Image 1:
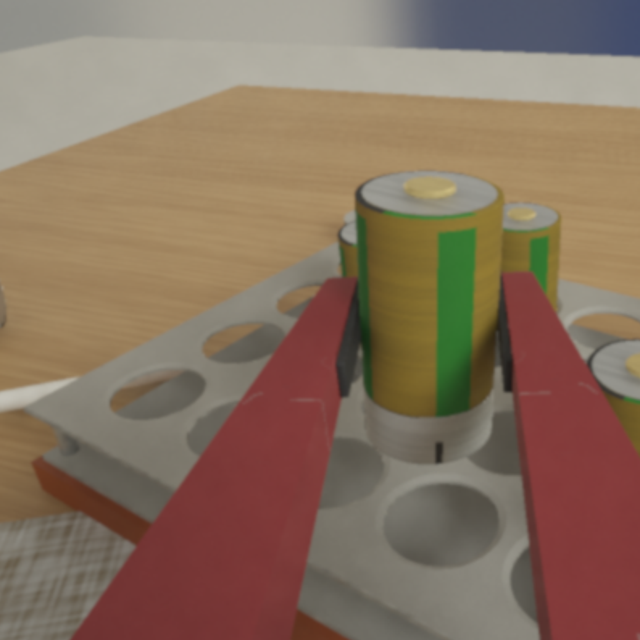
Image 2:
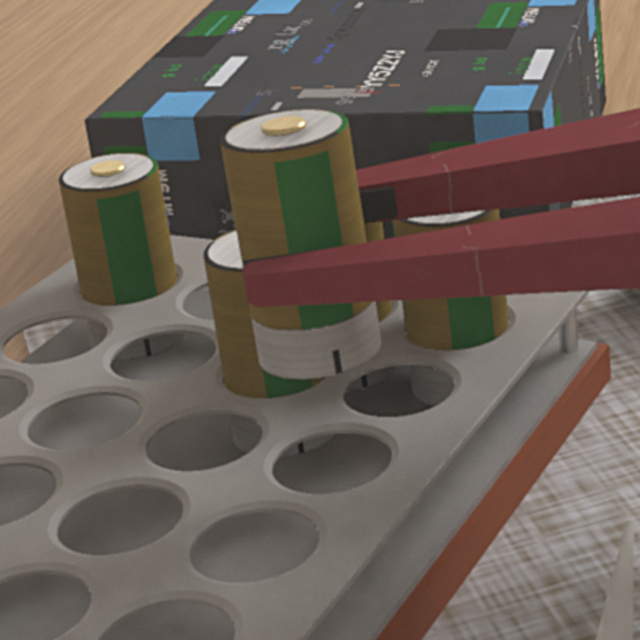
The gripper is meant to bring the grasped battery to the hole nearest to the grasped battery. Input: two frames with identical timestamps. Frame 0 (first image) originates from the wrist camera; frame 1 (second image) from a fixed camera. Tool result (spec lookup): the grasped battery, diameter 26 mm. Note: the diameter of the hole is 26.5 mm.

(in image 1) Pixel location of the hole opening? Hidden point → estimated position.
(441,517)

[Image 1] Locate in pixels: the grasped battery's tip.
(428,425)

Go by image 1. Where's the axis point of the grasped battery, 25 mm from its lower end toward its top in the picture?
(429,318)

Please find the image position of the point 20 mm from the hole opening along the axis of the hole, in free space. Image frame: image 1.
(437,448)

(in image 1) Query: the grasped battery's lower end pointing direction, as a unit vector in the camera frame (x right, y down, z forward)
[-0.03, 0.88, 0.48]

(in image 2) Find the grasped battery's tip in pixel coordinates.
(320,352)

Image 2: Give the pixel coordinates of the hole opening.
(331,457)

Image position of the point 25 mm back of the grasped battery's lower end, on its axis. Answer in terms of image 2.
(302,243)

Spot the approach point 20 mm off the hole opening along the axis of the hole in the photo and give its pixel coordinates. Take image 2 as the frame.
(320,377)

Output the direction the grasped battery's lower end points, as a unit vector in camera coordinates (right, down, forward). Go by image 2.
[0.11, 0.93, 0.35]

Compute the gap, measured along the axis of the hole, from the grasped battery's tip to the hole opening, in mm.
26.8

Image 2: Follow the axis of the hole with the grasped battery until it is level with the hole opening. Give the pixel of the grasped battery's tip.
(335,460)

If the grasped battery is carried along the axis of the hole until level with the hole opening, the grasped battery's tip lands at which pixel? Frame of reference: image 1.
(433,520)

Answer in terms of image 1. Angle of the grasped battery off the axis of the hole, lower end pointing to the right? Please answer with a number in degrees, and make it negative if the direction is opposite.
-3

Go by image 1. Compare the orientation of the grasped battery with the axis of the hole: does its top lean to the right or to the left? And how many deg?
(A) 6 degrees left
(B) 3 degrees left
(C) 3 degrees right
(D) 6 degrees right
C

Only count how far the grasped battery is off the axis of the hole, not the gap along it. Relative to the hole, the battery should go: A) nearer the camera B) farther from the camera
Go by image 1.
B

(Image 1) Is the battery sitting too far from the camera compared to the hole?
No

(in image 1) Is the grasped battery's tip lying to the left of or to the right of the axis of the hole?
left

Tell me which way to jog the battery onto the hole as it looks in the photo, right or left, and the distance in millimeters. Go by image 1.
Right, 1.7 millimeters
